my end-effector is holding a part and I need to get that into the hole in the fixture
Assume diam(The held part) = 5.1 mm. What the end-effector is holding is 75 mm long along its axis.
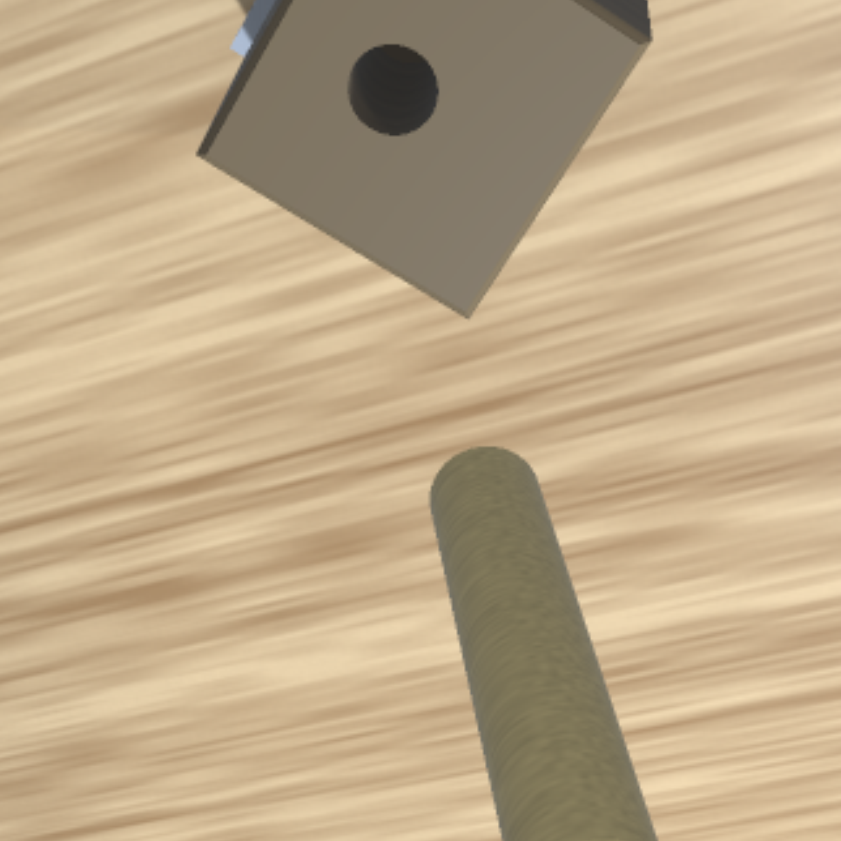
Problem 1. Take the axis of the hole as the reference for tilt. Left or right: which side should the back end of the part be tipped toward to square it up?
Left
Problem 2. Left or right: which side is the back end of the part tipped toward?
Right
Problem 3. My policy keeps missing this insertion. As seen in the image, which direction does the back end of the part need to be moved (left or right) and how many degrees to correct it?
Left, 7.9 degrees
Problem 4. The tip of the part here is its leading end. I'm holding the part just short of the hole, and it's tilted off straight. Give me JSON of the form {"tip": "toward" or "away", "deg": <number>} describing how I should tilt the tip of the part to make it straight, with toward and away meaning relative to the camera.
{"tip": "toward", "deg": 3.4}
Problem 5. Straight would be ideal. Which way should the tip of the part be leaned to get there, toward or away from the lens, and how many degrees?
Toward the lens, 3.4°
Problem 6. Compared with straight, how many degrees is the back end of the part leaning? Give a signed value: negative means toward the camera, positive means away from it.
-3.4°
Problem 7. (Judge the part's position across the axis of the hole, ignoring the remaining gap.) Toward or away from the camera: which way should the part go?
Toward the camera
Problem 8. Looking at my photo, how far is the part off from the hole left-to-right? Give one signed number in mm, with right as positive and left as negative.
+8.4 mm
